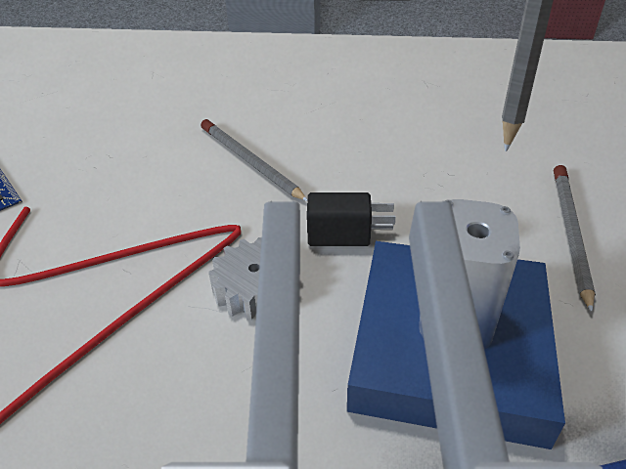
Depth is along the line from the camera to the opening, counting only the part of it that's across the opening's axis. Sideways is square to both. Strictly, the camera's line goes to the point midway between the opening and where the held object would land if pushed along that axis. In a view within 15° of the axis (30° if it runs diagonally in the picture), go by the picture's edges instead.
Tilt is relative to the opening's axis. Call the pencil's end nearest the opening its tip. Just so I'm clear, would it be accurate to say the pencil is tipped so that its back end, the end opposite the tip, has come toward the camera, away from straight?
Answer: No
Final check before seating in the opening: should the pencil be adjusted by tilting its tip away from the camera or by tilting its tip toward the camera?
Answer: It should be adjusted by tilting its tip 8.8° away from the camera.
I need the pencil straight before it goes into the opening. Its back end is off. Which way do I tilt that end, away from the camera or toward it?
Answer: Toward the camera.
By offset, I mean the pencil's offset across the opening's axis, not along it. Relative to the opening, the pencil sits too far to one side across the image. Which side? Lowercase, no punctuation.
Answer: right
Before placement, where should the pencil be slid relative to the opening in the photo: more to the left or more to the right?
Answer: It should be slid more to the left.
